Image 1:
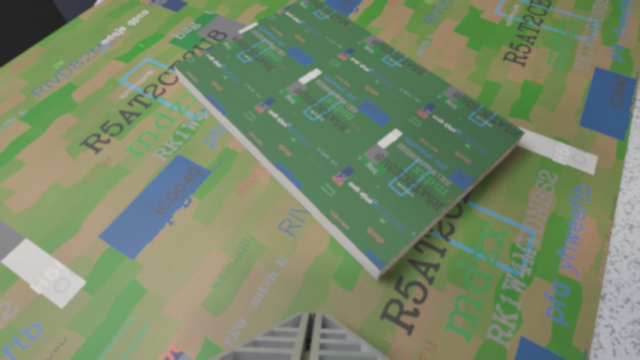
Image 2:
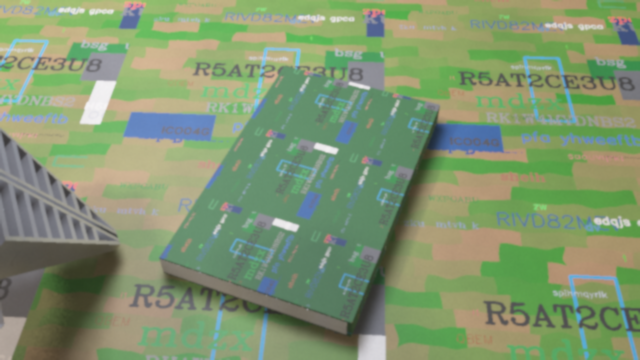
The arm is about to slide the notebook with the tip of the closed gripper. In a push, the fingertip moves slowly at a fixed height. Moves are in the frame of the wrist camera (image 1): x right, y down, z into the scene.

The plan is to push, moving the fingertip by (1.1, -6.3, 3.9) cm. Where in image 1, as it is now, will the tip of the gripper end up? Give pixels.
(339, 140)

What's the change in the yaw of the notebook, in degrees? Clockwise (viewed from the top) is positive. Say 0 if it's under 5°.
-14

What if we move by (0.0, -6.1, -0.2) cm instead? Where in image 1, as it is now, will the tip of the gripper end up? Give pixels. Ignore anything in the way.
(312, 132)

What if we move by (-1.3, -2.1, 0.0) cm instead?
(273, 255)

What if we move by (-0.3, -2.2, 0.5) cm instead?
(304, 249)

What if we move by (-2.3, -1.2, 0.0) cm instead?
(241, 282)
